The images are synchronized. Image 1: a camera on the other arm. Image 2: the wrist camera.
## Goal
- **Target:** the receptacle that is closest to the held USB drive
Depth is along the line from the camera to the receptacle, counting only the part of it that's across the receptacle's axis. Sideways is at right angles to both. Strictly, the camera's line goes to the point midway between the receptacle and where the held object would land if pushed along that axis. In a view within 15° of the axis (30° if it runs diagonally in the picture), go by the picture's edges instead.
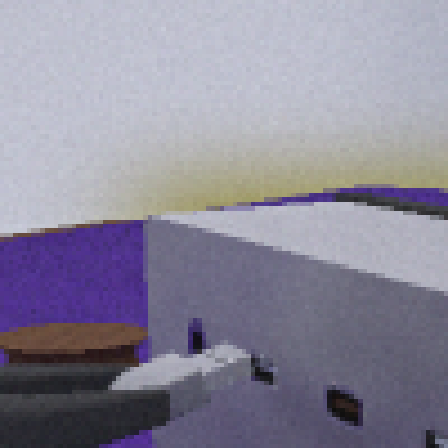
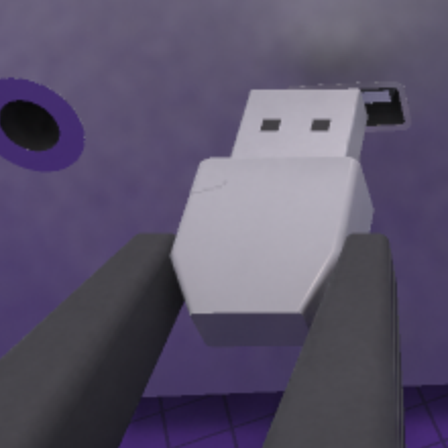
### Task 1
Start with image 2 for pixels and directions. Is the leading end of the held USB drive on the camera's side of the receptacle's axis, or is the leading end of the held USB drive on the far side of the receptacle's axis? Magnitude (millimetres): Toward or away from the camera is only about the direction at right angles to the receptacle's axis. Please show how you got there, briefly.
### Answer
Image 2: tip at (310, 103), receptacle at (348, 108)
Image 1: tip at (240, 357), receptacle at (263, 371)
Let g be the gap along the axis, d the offset away from image 2's camera, and s the offset to the right in image 2
s ≈ -4.0 mm
In image 2 it looks 1.2 mm out along the axis: 0.53 g + 0.85 d + 0.02 s = 1.2
In image 1 it looks 4.7 mm out along the axis: 0.91 g + 0.3 d - 0.28 s = 4.7
Solving: g = 4.3 mm, d = -1.2 mm
So: 1.2 mm to the camera's side
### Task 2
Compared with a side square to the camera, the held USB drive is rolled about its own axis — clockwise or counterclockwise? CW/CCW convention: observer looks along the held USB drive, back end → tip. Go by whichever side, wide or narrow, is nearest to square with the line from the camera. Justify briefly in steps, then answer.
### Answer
Across its tip, its midline runs from (255, 103) to (364, 102)
Square to the camera, that would run from (254, 87) to (364, 117)
So it's rolled about 23° counterclockwise
So: Counterclockwise
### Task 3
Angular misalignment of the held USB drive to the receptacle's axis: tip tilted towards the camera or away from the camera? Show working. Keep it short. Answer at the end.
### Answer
If it were straight, the held USB drive would be seen about 33° from end-on
It's seen about 46° from end-on
Its back end leans 46 - 33 = 13° away from the camera, so its tip points towards the camera
So: Towards
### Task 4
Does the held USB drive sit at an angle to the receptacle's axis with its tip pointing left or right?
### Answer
Left
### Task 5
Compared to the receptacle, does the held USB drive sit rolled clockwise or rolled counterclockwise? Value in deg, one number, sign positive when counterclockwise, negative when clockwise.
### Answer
-3
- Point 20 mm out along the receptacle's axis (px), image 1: (179, 381)
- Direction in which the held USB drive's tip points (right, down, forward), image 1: [0.88, -0.40, 0.28]
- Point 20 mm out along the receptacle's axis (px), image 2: (305, 204)
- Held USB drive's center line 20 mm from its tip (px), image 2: (274, 243)
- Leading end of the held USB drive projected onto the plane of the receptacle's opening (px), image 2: (319, 84)
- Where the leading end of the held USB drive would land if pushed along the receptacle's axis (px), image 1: (258, 355)
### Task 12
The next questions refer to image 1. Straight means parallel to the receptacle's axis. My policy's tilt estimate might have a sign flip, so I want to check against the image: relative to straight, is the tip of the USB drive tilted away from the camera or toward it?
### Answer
The tip is tilted toward the camera.
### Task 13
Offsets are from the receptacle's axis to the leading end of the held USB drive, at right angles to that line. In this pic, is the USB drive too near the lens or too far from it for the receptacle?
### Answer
Too far
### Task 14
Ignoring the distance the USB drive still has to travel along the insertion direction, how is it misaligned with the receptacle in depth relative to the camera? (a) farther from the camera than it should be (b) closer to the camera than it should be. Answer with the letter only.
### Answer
a
